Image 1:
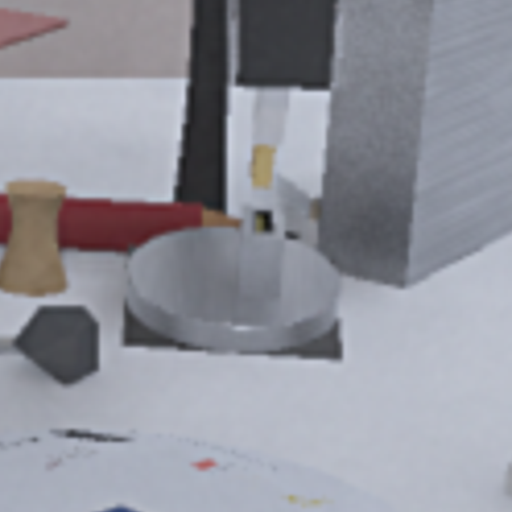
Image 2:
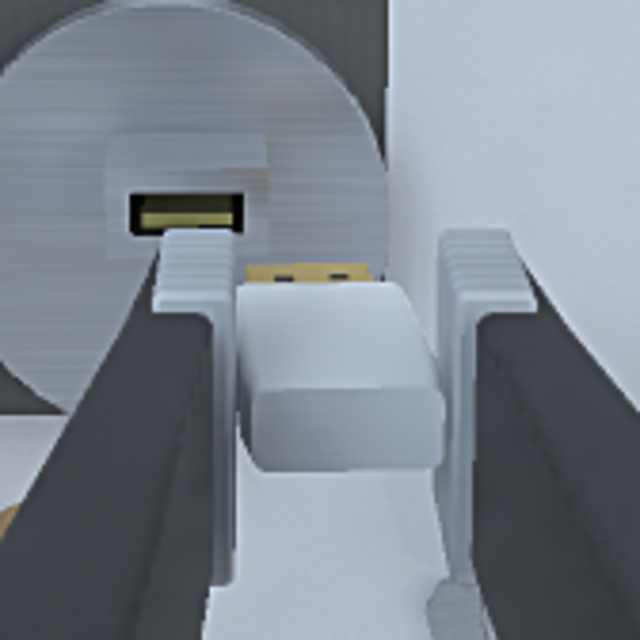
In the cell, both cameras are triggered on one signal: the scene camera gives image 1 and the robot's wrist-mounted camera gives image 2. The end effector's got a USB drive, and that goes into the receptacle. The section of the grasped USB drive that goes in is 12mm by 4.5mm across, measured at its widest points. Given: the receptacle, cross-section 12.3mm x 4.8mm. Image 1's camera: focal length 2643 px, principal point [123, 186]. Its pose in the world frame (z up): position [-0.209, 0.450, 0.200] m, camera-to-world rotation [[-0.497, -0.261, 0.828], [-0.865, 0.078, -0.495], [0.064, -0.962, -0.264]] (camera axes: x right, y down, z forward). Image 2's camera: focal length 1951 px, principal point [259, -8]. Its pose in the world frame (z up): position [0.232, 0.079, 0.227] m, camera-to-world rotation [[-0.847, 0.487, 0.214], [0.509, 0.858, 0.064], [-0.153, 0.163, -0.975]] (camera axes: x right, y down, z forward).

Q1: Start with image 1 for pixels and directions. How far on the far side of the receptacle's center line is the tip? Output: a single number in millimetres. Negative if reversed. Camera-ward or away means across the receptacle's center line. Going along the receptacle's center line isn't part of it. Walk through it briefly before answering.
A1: Image 1: tip at [260, 176], receptacle at [263, 222]
Image 2: tip at [306, 285], receptacle at [186, 213]
Let g be the gap along the axis, d the offset away from image 1's camera, and s the offset to the right in image 1
s ≈ -1.7 mm
In image 1 it looks 10.4 mm out along the axis: 0.9 g + 0.44 d = 10.4
In image 2 it looks 12.2 mm across the axis (right is positive): -1.0 d = 12.2
Solving: g = 17.5 mm, d = -12.2 mm
Final answer: -12.2
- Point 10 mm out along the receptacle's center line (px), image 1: [266, 184]
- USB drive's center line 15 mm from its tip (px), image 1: [268, 119]
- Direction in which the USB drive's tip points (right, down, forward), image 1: [-0.10, 0.88, 0.46]
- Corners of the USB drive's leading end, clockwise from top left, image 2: [246, 263], [366, 261], [366, 306], [246, 308]
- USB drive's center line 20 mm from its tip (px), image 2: [324, 345]
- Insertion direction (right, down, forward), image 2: [-0.02, -0.16, 0.99]
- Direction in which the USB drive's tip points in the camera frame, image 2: [-0.05, -0.12, 0.99]
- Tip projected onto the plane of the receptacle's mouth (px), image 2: [298, 234]
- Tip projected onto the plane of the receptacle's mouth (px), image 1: [254, 244]
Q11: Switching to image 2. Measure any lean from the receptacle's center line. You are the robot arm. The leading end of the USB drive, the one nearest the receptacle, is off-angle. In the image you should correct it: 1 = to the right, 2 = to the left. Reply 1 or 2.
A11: 1
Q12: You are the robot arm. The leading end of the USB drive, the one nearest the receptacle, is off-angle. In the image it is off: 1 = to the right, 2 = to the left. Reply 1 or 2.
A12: 2
